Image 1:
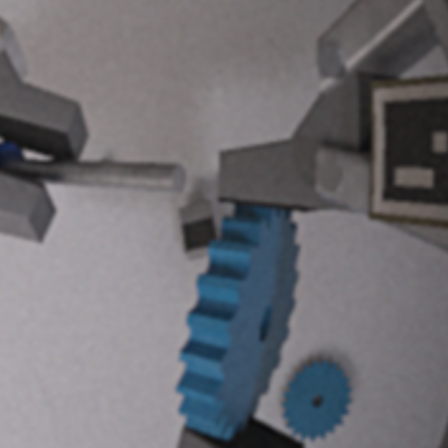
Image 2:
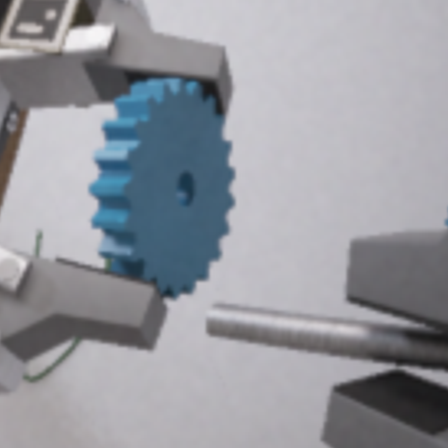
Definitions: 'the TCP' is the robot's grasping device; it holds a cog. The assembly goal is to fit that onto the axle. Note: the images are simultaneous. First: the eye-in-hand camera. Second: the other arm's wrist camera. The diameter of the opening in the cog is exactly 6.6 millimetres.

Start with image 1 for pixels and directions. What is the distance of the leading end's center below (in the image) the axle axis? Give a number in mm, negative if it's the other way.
24

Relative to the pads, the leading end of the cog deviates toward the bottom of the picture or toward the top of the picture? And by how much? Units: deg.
0 degrees
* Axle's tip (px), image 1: (179, 178)
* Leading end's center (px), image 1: (230, 315)
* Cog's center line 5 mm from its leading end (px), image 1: (253, 320)
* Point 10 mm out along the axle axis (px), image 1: (224, 180)
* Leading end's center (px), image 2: (186, 189)
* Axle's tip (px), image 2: (214, 319)
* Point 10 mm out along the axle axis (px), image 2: (167, 311)
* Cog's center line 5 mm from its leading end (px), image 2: (165, 188)
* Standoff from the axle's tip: 14 mm
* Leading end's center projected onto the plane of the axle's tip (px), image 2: (250, 190)
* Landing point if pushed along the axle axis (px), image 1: (167, 302)
